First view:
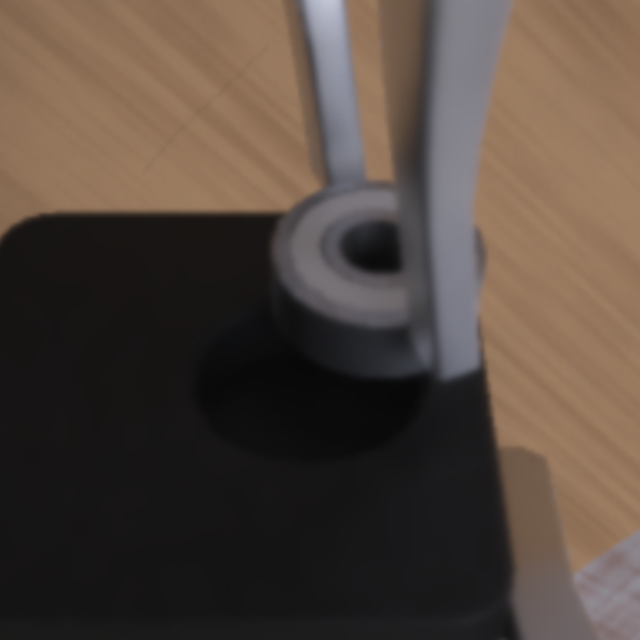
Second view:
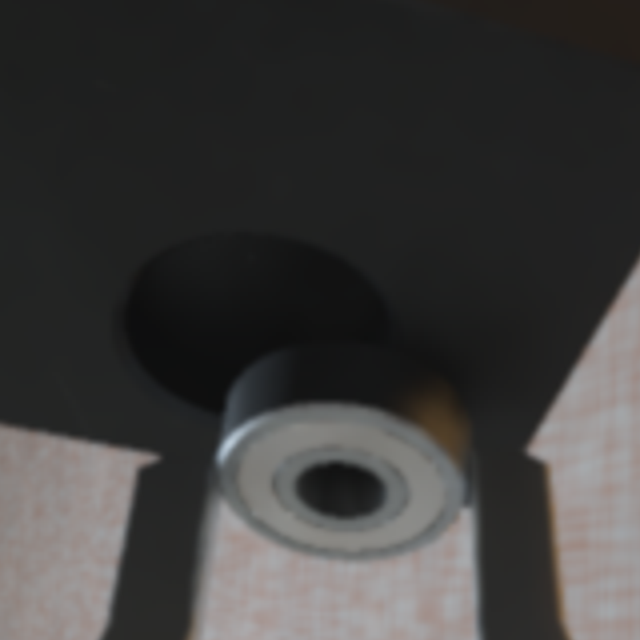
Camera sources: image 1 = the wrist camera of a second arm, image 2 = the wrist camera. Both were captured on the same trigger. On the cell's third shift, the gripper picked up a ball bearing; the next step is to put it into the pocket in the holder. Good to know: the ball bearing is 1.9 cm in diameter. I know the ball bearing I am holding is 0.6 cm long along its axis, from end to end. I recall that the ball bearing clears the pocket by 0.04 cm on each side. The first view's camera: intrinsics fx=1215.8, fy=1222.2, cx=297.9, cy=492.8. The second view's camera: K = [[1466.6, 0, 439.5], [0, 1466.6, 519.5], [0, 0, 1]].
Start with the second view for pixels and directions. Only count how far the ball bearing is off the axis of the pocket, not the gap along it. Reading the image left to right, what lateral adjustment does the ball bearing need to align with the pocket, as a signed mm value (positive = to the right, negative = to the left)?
-7.2 mm

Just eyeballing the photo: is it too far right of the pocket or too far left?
It's too far right.

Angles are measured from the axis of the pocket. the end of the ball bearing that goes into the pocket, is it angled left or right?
right

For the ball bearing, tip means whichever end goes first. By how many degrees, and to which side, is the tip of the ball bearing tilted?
4° to the right

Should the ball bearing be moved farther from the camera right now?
No
